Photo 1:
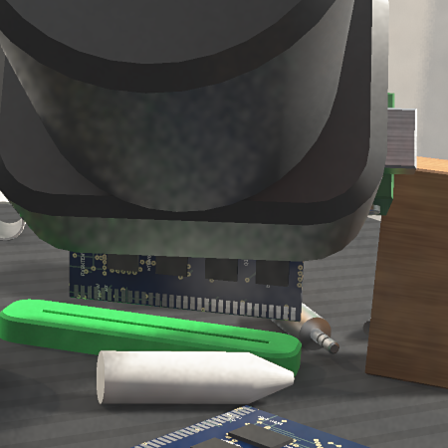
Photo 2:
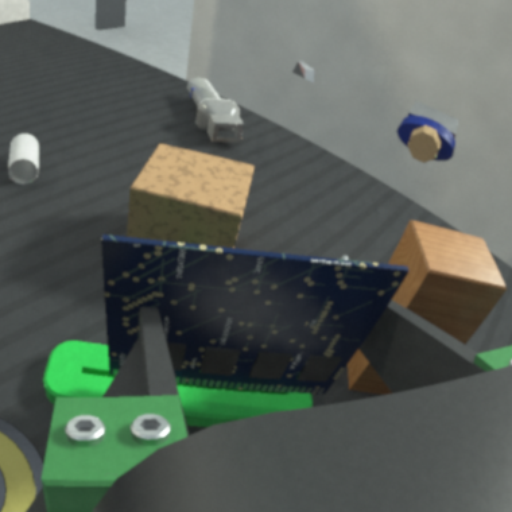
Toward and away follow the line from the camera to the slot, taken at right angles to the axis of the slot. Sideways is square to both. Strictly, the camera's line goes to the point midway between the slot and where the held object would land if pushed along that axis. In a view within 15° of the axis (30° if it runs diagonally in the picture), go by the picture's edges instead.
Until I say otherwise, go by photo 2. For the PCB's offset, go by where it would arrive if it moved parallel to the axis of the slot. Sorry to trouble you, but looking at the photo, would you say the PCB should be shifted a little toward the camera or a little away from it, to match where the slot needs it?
away
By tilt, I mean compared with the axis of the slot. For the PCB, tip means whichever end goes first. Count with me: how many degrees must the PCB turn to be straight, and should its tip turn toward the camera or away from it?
5 degrees, toward the camera.
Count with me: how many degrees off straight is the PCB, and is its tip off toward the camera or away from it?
5 degrees, away from the camera.
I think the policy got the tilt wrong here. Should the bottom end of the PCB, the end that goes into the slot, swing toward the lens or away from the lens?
toward
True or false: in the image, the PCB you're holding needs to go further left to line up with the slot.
True
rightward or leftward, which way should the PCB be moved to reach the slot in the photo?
leftward
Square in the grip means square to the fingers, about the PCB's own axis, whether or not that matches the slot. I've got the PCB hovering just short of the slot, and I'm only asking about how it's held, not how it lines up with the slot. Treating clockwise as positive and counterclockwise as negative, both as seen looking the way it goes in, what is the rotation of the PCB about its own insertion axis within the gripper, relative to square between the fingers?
10°
